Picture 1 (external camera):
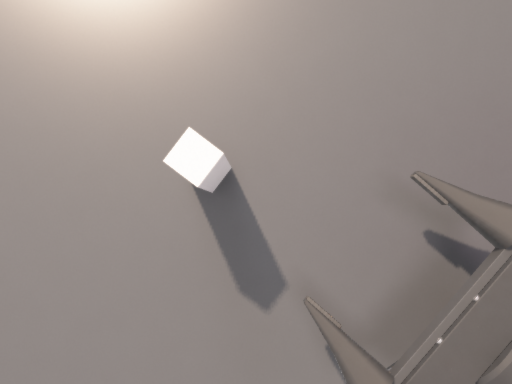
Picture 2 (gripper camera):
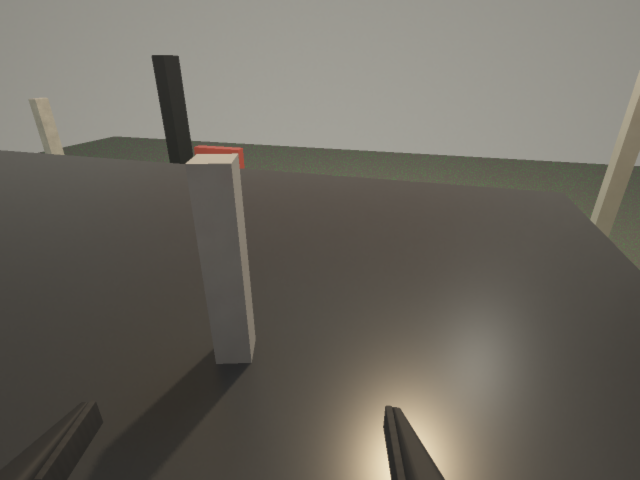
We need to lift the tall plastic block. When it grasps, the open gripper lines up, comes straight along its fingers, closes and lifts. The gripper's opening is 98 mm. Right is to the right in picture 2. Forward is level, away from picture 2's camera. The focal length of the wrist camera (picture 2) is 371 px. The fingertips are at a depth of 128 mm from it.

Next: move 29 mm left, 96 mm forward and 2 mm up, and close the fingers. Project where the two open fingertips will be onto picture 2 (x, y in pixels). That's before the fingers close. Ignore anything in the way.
(137, 269) and (306, 271)

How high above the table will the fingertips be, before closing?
67 mm

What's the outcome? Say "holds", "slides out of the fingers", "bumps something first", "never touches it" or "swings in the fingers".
holds

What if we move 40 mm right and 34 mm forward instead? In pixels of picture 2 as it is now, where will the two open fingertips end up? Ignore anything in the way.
(235, 343) and (464, 346)
